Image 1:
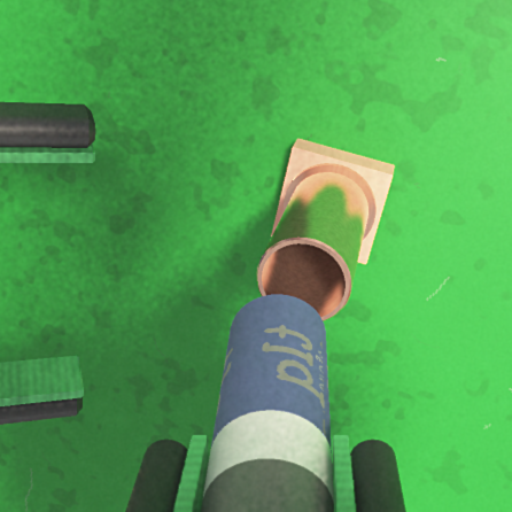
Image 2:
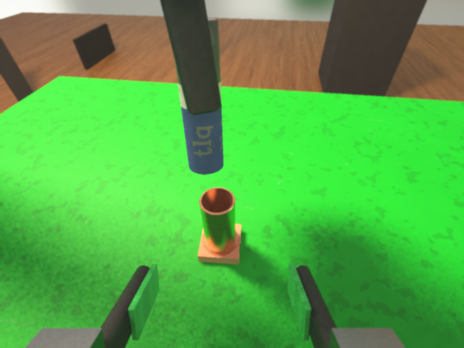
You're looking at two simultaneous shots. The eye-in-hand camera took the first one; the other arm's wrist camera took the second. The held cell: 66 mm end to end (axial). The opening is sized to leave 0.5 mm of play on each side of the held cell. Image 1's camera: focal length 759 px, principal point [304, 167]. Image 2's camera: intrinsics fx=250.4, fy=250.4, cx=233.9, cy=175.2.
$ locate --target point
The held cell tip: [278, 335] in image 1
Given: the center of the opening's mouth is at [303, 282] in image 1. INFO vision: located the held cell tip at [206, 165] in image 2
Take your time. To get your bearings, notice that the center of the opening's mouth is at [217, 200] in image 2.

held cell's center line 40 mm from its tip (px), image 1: [268, 496]
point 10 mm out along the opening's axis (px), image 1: [295, 304]
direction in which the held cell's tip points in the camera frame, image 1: [0.00, -0.36, 0.93]
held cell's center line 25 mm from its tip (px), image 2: [202, 120]
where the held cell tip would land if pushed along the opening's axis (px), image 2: [210, 200]
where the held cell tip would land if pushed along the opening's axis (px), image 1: [303, 266]

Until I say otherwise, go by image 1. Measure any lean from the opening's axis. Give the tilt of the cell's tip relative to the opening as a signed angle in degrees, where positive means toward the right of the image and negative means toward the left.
-10°

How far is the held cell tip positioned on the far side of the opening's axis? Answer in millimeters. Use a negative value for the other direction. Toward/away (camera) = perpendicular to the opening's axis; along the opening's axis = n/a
-3.9

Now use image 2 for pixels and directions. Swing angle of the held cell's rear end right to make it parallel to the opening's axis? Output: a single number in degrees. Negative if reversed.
-1

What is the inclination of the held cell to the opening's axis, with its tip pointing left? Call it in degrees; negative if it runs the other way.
+1
